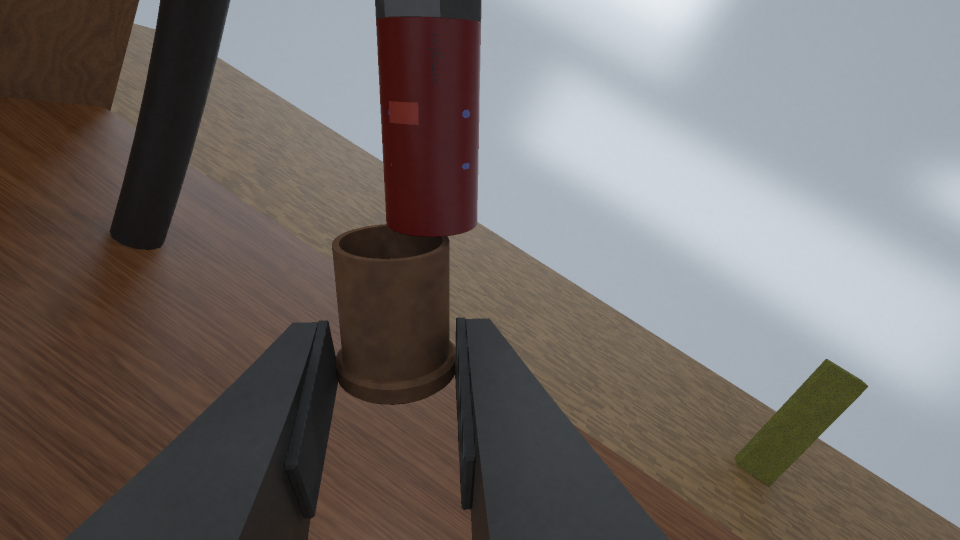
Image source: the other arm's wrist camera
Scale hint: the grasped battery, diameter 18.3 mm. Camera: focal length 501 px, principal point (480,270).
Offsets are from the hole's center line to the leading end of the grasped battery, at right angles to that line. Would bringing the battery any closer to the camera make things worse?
No
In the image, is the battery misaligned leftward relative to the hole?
No
